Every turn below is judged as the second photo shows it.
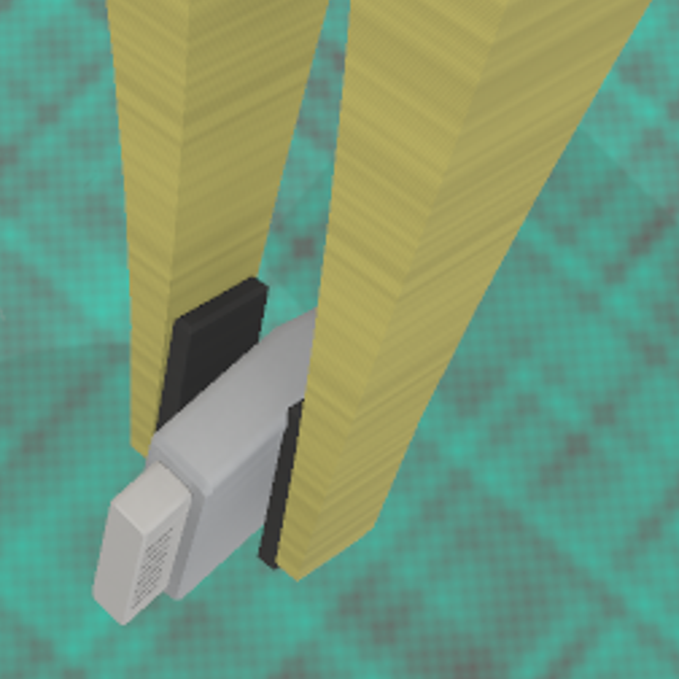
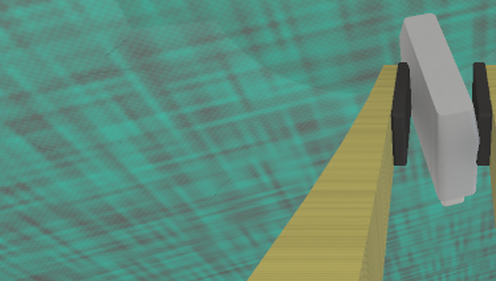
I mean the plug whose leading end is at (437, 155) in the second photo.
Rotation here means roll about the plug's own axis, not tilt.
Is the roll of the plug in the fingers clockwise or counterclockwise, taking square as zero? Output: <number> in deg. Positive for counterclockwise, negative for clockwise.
16
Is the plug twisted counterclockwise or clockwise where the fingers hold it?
Counterclockwise
